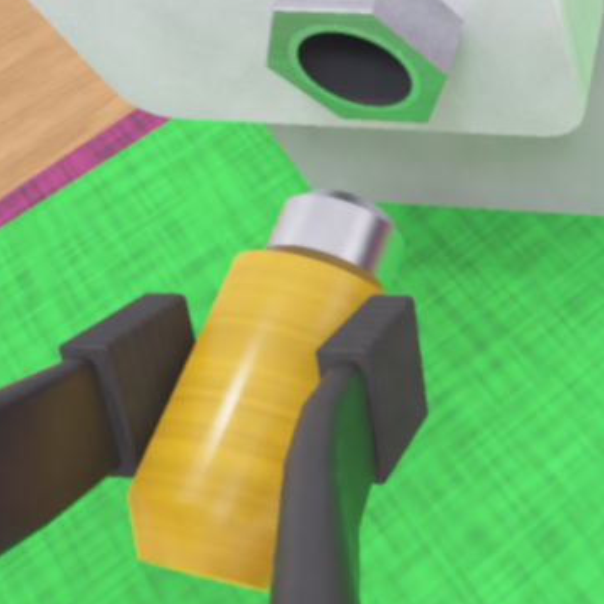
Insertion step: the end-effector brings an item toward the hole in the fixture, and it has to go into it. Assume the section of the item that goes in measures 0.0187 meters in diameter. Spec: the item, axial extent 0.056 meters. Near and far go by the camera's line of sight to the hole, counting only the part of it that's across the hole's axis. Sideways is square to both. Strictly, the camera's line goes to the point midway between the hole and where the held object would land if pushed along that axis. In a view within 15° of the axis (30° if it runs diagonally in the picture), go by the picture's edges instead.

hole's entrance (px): [355, 70]
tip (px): [351, 212]
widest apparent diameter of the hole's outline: 122 px
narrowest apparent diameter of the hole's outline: 65 px
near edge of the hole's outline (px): [364, 37]
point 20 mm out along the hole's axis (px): [323, 168]
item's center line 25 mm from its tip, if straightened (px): [306, 361]
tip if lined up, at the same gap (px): [309, 211]
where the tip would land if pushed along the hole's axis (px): [395, 71]
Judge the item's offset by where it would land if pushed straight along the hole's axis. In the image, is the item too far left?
No
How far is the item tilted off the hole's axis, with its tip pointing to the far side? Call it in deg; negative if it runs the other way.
-3
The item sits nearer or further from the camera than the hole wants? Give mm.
Nearer, 4 mm.
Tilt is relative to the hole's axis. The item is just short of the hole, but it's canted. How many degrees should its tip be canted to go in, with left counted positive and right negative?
+4°
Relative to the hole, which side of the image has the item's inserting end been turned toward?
Right
